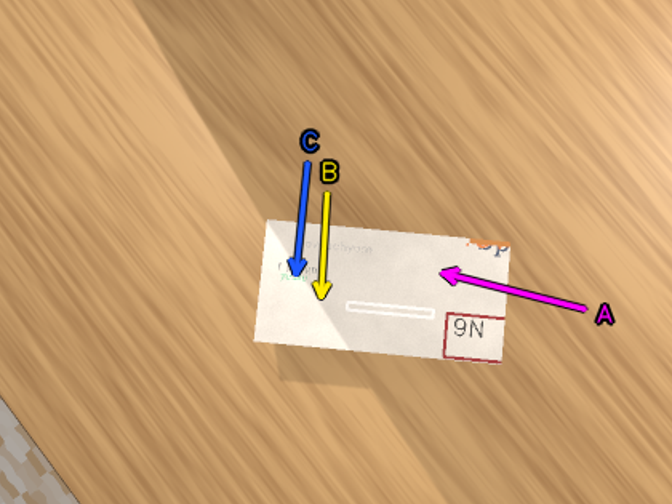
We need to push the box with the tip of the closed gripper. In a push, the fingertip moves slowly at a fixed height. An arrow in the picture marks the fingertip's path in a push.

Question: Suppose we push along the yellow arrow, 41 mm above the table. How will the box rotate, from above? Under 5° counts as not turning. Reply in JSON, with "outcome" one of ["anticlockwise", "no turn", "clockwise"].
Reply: {"outcome": "anticlockwise"}
